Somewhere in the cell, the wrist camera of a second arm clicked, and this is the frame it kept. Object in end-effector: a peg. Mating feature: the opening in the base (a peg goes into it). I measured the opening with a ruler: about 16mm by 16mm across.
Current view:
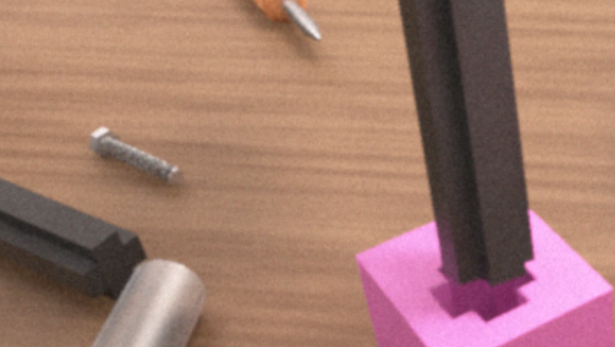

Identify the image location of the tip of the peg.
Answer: [489, 266]
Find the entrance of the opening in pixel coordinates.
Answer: [482, 284]
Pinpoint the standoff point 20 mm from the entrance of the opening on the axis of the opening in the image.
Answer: [469, 189]
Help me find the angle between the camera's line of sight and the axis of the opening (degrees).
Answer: 47°
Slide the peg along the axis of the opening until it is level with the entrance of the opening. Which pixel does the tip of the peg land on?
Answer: [491, 280]
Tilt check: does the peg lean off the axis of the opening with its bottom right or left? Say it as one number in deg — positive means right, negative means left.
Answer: 1
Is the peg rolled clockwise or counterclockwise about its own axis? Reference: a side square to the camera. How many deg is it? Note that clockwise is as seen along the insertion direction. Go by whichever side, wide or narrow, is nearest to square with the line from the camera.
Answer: Counterclockwise, 24°
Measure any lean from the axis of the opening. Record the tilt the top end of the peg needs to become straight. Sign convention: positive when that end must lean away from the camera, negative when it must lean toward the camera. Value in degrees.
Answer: -16°
